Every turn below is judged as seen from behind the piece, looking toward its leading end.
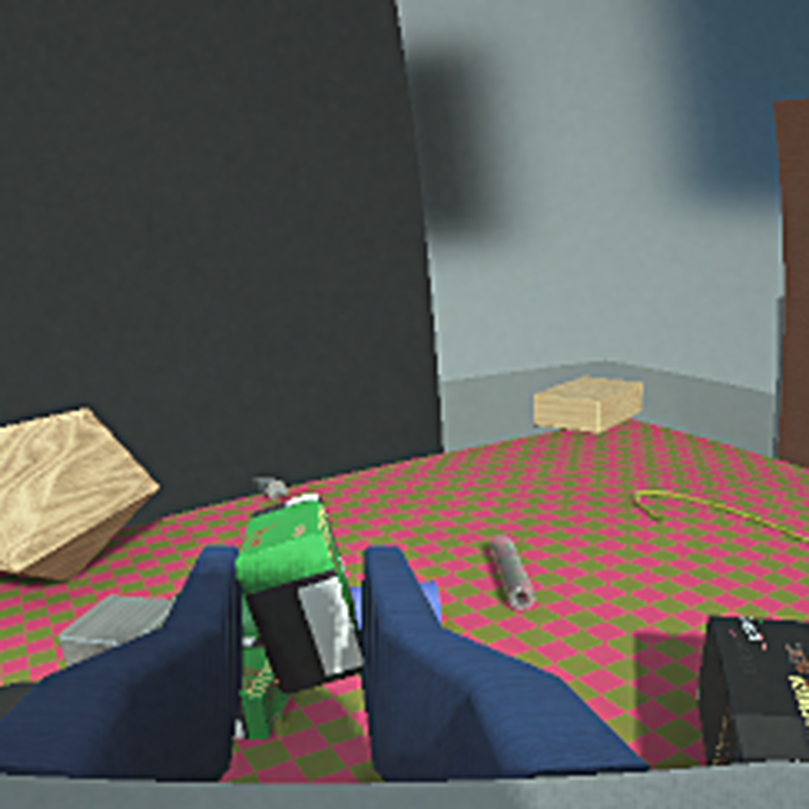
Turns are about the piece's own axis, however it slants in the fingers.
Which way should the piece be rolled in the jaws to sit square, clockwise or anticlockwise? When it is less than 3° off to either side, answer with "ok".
clockwise
